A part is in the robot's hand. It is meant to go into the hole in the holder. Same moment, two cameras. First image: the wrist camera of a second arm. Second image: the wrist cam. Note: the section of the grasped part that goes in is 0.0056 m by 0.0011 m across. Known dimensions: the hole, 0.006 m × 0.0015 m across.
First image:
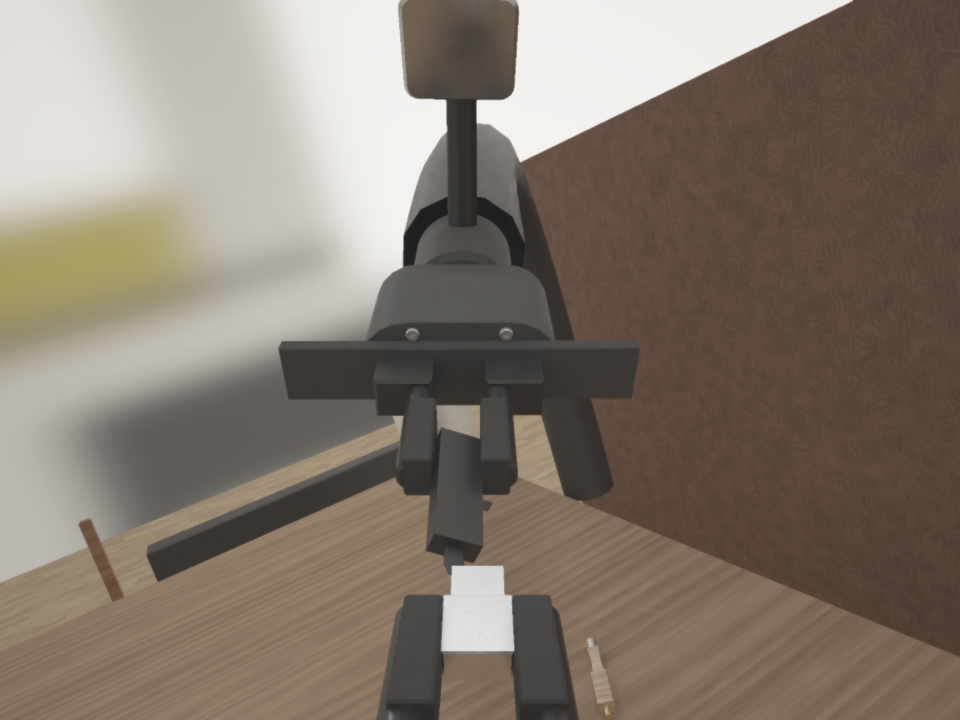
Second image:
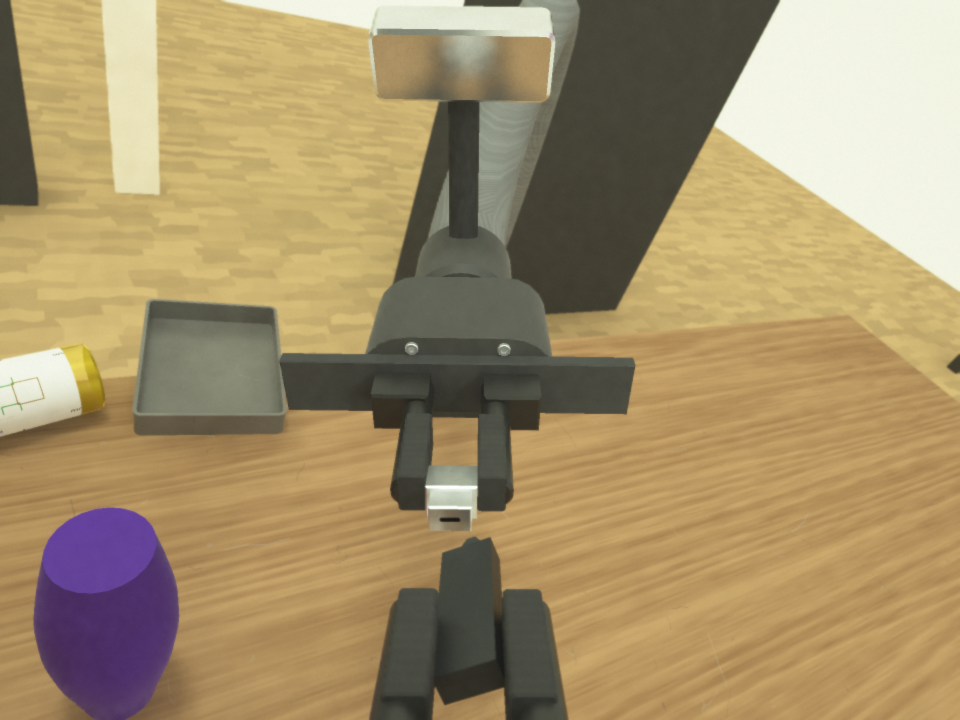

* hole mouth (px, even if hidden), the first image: (477, 575)
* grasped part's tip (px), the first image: (453, 574)
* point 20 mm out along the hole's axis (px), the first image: (477, 514)
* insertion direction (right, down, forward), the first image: [0.00, 0.56, -0.83]
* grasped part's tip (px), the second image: (471, 538)
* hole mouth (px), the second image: (449, 519)
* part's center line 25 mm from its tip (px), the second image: (470, 595)
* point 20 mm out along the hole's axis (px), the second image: (446, 560)
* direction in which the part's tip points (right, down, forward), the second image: [0.00, -0.30, 0.95]
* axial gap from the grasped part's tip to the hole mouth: 3.3 mm
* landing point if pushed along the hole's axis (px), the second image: (471, 532)
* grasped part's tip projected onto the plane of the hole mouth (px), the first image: (453, 585)

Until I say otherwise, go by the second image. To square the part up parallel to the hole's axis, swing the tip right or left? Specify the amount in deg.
0 deg

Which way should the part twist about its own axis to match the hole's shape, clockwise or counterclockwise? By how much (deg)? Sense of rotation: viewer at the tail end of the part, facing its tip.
clockwise, 21 deg

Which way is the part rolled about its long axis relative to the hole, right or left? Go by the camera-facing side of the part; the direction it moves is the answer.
left

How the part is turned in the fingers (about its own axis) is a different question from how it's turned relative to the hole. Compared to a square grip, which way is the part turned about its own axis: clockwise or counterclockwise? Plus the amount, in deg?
counterclockwise, 21 deg

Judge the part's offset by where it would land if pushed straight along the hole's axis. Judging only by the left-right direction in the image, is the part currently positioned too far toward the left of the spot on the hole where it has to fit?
No

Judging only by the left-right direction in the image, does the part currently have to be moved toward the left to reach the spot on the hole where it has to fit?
Yes

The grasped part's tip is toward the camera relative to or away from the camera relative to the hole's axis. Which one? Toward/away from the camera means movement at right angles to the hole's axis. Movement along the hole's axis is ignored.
away

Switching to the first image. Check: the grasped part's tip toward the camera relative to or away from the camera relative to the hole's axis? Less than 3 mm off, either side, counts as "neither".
away

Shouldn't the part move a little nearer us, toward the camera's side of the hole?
Yes
